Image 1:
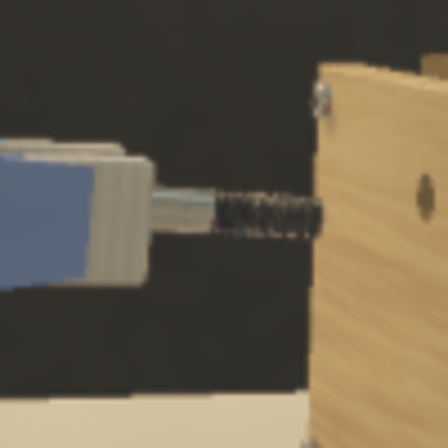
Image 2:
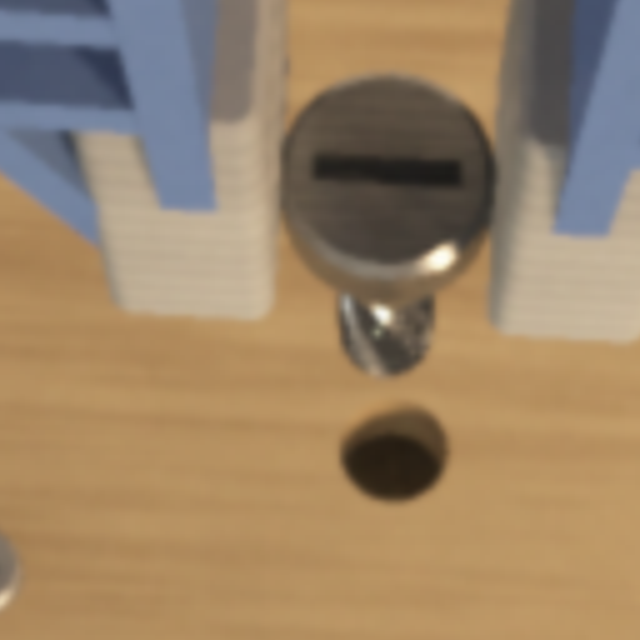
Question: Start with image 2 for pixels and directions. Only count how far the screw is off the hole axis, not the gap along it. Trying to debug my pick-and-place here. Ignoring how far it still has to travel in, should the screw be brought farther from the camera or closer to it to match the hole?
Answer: Closer
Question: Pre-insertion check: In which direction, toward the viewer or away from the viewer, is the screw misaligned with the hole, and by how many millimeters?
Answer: Away from the viewer, 2.4 mm
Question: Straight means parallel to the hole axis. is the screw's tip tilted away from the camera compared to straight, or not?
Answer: yes
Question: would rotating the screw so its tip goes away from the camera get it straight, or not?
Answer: no
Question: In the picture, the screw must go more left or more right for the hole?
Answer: More right
